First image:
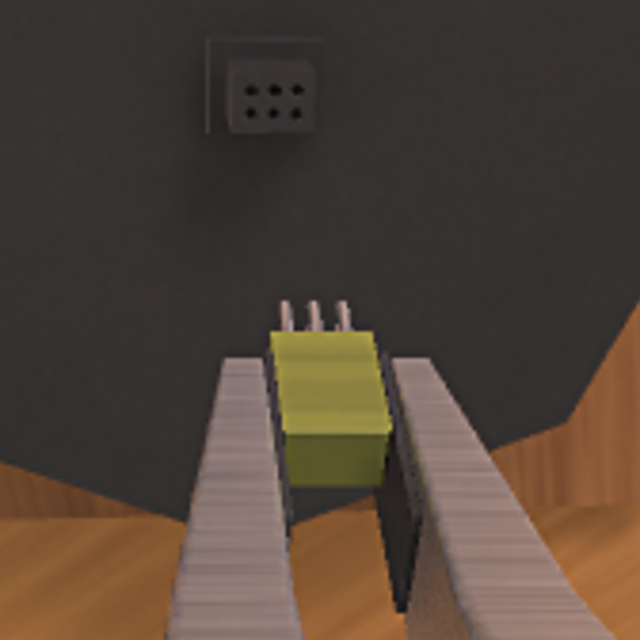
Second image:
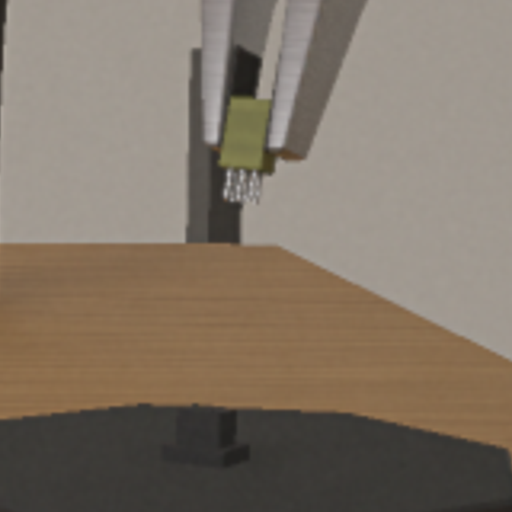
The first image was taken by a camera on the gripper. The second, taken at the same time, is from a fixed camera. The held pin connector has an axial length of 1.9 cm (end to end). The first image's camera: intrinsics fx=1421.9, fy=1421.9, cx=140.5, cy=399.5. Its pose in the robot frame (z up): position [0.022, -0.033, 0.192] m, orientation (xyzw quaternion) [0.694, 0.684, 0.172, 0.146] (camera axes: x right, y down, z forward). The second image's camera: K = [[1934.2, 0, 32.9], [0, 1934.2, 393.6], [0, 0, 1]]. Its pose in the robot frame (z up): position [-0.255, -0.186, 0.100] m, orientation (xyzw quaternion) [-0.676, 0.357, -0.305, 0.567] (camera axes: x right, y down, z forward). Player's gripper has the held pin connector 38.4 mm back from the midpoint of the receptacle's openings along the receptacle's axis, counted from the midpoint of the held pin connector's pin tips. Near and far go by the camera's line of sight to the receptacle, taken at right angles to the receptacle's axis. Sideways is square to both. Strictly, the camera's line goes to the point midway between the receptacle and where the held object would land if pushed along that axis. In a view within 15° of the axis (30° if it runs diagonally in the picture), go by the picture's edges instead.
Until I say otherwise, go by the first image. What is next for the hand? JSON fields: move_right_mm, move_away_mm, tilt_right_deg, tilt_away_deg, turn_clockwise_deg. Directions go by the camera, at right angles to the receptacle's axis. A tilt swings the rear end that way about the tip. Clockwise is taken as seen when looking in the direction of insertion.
{"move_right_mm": 4.9, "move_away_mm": -8.4, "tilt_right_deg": 8, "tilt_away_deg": -11, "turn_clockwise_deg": 0}
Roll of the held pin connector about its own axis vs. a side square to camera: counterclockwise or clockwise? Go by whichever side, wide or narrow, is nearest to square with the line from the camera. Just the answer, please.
Clockwise
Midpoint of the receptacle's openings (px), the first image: [273, 103]
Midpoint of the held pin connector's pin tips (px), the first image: [311, 317]
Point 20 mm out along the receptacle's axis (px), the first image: [298, 153]
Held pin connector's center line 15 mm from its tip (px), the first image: [328, 425]
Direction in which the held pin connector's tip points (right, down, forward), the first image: [0.00, -0.64, 0.77]
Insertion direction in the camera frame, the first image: [-0.04, -0.44, 0.90]
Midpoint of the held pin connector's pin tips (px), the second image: [241, 201]
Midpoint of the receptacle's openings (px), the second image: [206, 408]
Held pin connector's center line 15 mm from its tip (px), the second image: [254, 123]
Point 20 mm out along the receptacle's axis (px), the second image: [209, 303]
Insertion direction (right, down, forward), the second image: [-0.01, 0.99, 0.17]
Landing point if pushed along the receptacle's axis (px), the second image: [235, 401]
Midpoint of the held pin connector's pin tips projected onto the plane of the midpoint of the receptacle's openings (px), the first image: [262, 187]
